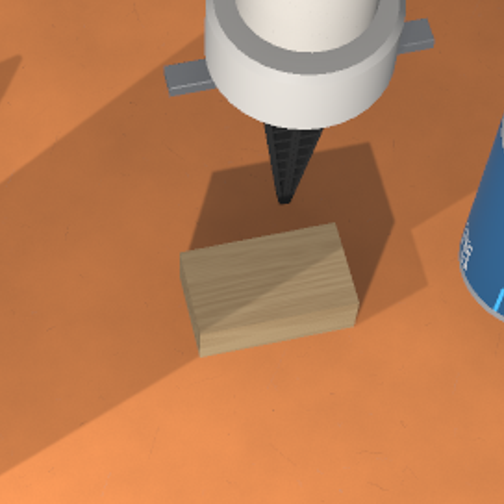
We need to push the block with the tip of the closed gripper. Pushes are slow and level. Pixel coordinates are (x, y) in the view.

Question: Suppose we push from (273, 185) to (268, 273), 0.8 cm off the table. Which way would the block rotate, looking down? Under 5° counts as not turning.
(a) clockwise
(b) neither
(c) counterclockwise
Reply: b
